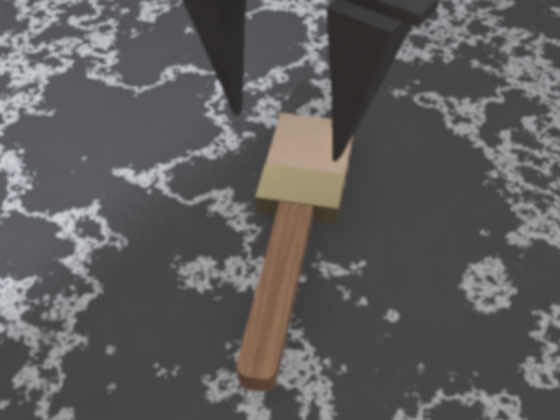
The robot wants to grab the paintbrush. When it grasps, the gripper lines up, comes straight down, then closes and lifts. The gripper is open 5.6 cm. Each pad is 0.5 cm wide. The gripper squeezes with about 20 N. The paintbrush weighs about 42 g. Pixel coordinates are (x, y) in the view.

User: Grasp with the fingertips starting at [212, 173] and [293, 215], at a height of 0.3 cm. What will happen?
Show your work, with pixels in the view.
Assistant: Way in: a finger hits the paintbrush at [295, 200].
Answer: A finger hits the paintbrush on the way in.
